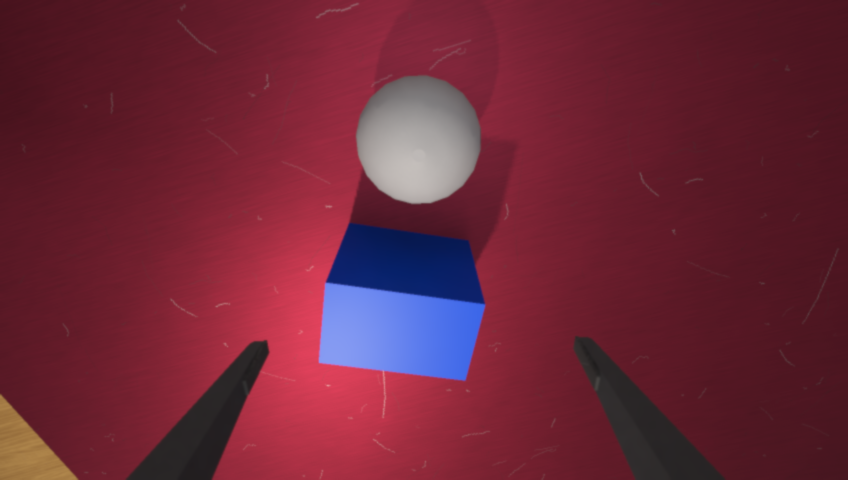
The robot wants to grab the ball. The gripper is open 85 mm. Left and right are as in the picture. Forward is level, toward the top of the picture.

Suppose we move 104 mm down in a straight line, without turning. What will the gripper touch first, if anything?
Nothing
